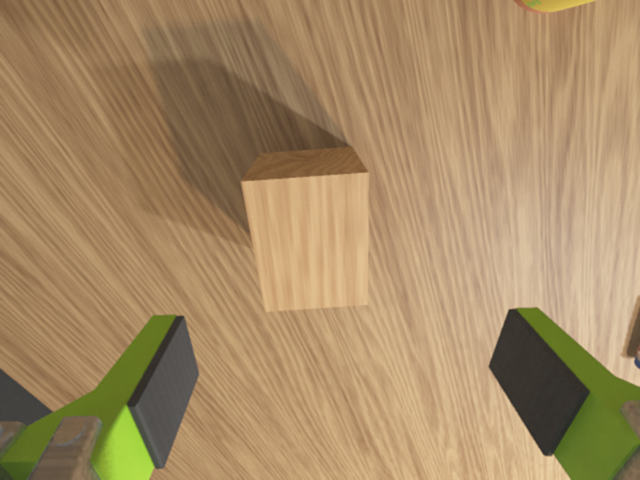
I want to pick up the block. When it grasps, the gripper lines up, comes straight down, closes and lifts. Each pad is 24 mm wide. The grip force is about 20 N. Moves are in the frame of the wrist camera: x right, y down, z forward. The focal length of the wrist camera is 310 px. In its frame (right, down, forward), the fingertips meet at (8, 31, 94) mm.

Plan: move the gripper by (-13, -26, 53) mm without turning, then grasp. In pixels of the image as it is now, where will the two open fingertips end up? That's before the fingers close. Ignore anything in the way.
(210, 252) and (405, 249)

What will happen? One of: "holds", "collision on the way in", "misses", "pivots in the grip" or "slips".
misses

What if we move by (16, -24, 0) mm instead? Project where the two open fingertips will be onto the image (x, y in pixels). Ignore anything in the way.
(246, 263) and (549, 258)

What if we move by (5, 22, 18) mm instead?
(227, 389) and (481, 382)
